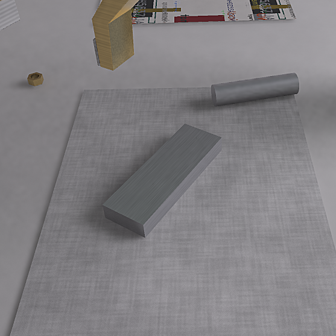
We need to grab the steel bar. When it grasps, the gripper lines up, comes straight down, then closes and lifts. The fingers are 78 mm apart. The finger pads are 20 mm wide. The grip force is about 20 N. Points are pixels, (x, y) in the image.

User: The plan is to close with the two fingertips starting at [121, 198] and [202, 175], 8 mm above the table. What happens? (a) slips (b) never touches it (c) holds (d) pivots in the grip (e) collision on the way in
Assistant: e
